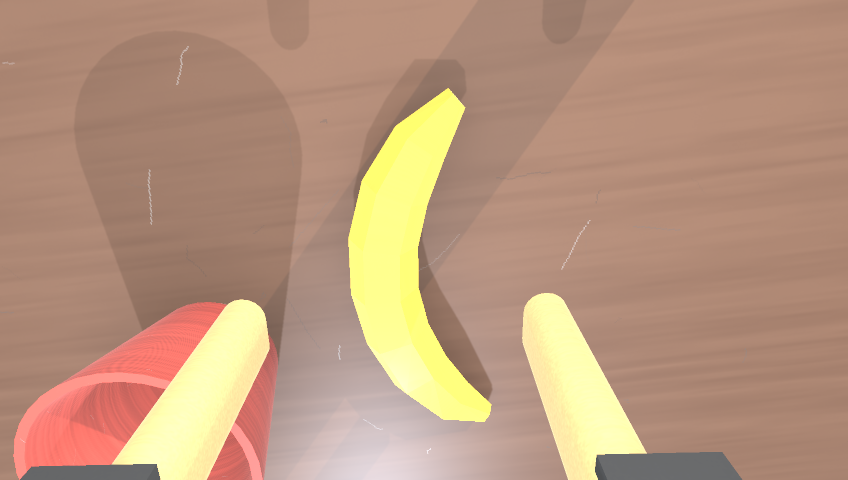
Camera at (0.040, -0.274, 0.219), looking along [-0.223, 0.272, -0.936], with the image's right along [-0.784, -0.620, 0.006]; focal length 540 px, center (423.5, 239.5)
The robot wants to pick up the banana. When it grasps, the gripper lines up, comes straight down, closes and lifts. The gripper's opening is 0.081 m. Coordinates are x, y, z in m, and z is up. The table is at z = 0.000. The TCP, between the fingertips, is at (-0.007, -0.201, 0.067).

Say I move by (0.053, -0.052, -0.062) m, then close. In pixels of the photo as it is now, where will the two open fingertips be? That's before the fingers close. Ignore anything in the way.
(267, 76) and (480, 71)

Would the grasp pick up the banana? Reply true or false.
false
